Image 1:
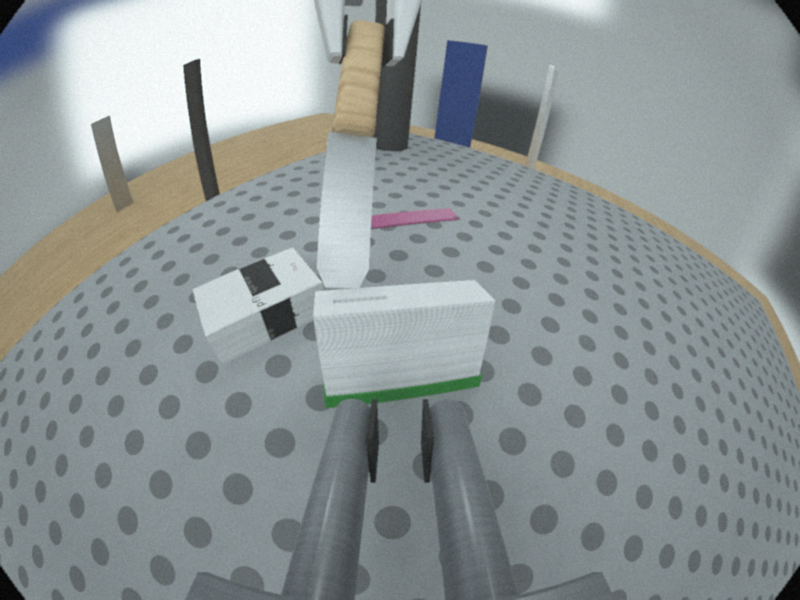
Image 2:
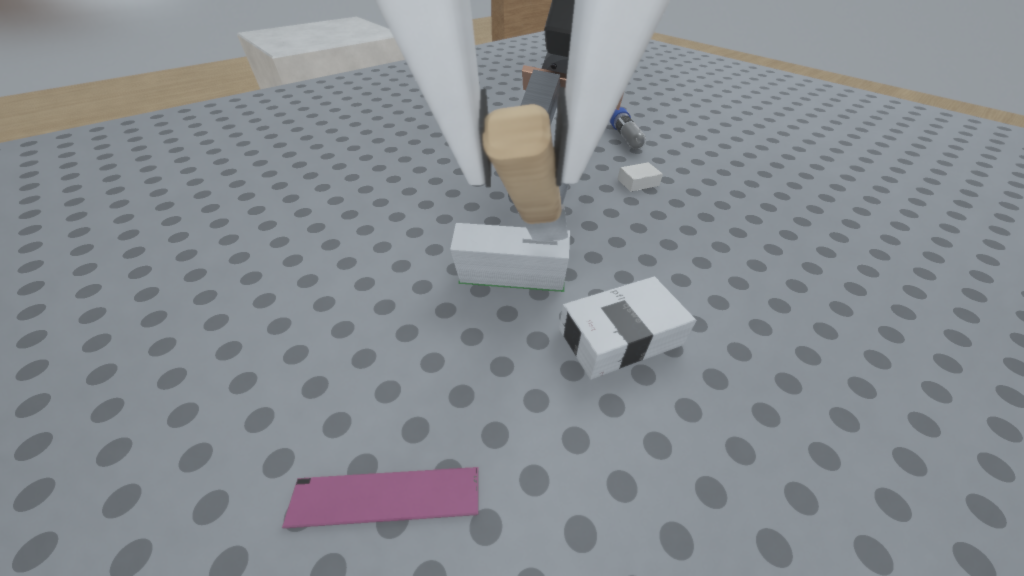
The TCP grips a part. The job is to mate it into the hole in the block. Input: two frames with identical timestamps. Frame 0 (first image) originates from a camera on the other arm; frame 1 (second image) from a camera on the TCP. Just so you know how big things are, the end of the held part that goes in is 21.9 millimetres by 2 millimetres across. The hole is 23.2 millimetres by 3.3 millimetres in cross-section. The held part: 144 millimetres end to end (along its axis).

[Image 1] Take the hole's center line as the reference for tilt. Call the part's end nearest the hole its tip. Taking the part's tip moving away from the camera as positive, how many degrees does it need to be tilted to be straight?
24°

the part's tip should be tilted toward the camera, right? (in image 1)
no

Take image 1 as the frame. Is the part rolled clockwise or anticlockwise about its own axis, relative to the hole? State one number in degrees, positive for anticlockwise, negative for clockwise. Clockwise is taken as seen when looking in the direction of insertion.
6

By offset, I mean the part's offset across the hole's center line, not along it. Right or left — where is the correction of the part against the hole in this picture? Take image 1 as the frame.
Right

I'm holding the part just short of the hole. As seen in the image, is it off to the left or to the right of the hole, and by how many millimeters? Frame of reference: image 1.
To the left, 7 mm

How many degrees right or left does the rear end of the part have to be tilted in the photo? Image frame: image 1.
5° left.

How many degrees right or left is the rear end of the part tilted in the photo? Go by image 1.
5° right.
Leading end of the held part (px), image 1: (342, 287)
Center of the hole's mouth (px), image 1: (360, 299)
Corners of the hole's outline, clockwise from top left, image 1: (332, 299), (386, 295), (387, 299), (332, 303)
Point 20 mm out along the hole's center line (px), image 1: (358, 254)
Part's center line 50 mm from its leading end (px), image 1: (349, 173)
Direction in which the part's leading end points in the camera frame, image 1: [-0.04, 1.00, 0.06]
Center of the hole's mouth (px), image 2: (539, 241)
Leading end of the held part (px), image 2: (551, 240)
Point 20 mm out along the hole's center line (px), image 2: (541, 223)
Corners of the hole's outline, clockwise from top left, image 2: (522, 238), (557, 241), (557, 245), (522, 242)
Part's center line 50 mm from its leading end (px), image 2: (544, 219)
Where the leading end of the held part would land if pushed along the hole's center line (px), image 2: (550, 244)
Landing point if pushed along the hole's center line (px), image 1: (342, 298)

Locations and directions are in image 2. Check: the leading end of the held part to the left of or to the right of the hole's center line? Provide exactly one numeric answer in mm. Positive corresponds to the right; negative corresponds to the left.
7

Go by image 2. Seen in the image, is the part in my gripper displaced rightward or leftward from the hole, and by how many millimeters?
Rightward, 7 mm
